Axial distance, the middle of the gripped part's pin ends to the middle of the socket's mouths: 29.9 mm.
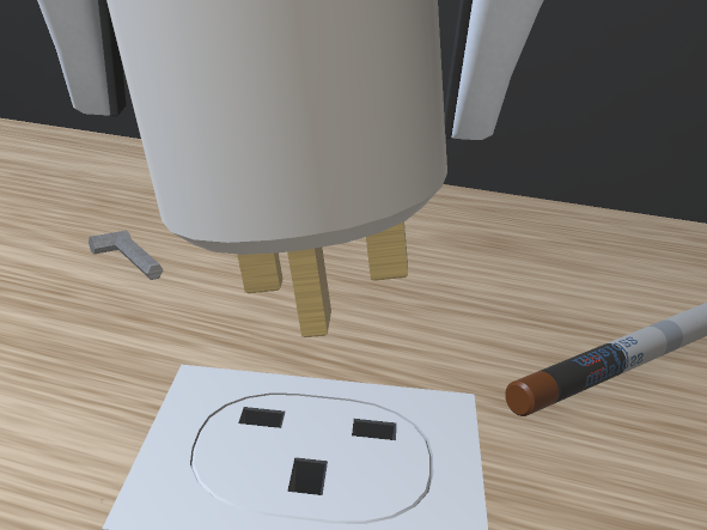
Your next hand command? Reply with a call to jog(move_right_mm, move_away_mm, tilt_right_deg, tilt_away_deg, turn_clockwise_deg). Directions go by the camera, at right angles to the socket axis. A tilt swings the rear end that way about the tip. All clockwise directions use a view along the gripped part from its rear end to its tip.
jog(0.2, 0.4, 12, -1, 1)
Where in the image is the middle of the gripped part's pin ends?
(321, 305)
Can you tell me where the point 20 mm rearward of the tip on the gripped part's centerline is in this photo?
(303, 185)
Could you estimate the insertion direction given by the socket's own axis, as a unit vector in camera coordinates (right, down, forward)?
[-0.03, 0.83, 0.56]
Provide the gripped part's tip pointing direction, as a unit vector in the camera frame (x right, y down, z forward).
[0.17, 0.83, 0.53]
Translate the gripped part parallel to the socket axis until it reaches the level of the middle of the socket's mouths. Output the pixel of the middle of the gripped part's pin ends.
(311, 452)
